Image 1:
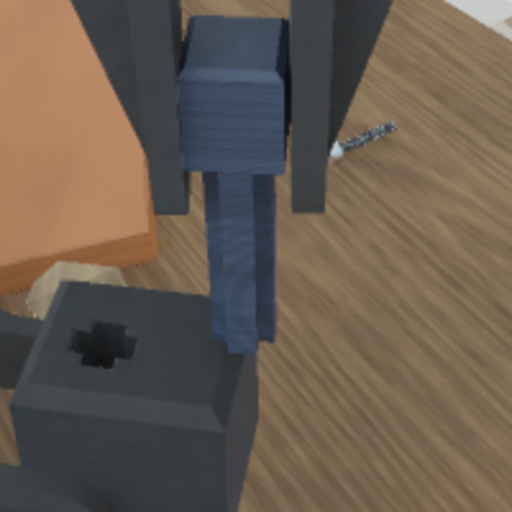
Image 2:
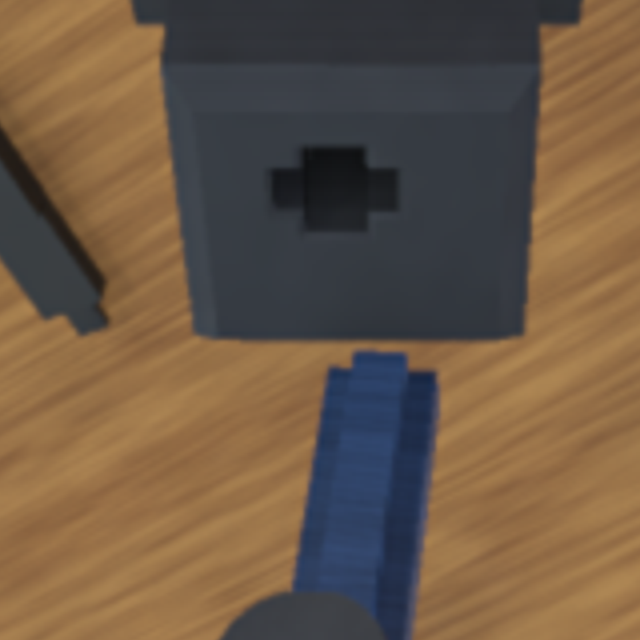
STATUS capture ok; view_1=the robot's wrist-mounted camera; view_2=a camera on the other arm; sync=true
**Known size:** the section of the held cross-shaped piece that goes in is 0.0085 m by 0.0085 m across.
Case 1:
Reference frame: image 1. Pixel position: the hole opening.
x=103, y=342

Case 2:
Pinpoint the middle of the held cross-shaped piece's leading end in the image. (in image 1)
x=245, y=329

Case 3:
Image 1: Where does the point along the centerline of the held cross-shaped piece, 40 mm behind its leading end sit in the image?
x=236, y=102

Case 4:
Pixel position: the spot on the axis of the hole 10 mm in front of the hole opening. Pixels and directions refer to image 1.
x=97, y=288

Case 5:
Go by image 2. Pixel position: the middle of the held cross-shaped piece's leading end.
x=384, y=384

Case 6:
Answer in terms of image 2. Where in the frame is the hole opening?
x=335, y=194

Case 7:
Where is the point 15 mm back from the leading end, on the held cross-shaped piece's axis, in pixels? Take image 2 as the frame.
x=361, y=547

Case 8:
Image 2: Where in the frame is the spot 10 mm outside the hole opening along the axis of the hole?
x=331, y=303

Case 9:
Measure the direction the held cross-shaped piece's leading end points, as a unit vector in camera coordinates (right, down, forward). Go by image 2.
[0.10, -0.69, 0.72]

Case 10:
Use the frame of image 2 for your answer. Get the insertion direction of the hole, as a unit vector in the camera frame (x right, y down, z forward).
[0.00, -0.69, 0.73]

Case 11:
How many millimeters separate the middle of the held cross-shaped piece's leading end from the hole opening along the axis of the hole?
2 mm

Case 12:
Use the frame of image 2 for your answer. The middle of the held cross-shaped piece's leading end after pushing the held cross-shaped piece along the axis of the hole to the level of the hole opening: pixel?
x=385, y=360

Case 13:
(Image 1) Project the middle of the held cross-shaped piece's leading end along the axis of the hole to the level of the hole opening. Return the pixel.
x=245, y=341

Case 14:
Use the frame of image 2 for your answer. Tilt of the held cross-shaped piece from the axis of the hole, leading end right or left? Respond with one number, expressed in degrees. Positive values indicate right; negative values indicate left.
6

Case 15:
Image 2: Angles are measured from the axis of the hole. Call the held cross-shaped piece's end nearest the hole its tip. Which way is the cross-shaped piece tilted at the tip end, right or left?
Right

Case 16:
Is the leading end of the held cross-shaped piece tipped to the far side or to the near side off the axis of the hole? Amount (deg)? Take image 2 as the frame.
0°

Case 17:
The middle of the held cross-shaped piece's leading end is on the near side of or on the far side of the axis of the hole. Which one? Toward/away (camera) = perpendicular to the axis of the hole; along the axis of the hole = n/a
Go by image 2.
Far side

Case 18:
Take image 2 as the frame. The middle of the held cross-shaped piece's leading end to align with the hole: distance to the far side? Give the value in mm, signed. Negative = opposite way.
-19

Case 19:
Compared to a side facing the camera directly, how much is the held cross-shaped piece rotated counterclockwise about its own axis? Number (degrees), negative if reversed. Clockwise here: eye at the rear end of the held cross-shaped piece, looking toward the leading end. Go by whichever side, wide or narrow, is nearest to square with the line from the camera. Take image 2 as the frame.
10

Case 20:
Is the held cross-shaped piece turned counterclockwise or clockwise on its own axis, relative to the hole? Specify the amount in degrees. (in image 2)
Counterclockwise, 4°

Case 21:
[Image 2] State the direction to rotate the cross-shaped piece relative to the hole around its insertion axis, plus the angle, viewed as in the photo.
clockwise, 4°

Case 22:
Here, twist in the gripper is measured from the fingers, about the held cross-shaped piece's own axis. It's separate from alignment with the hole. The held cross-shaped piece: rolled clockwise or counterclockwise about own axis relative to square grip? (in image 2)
Clockwise
